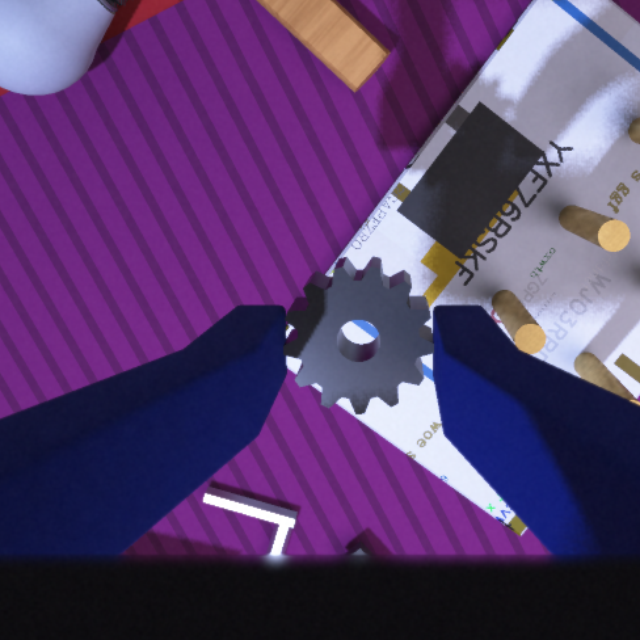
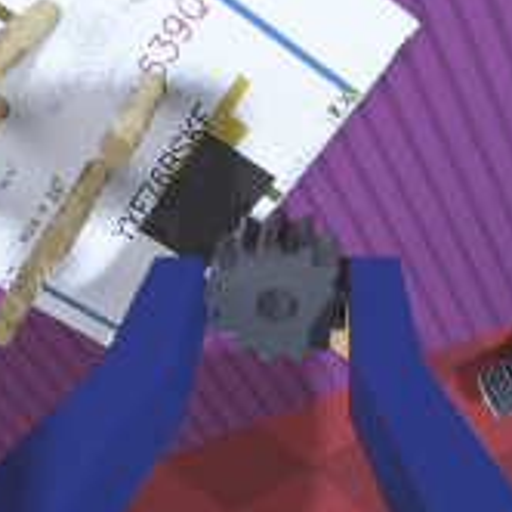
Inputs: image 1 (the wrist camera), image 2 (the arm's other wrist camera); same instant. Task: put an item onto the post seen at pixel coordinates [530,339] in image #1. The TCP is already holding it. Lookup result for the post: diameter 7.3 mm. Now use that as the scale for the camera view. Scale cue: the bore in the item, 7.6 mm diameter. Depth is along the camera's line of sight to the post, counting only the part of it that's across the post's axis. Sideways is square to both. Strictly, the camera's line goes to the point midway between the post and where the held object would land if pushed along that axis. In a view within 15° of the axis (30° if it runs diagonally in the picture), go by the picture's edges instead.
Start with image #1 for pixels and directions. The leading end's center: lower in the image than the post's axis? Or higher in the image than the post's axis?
higher

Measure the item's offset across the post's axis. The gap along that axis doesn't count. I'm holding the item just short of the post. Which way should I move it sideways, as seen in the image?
Right.

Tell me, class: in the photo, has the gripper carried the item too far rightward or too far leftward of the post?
It has carried it too far leftward.
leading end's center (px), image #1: (361, 324)
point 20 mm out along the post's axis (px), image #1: (547, 362)
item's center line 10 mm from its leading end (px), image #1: (359, 337)
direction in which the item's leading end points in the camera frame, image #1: [0.00, -0.17, 0.99]
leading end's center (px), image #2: (281, 269)
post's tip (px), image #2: (115, 151)
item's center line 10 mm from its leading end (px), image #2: (278, 297)
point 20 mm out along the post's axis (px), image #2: (92, 191)
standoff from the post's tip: 31.8 mm
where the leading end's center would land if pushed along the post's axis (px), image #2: (291, 196)
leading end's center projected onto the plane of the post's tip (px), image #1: (366, 293)
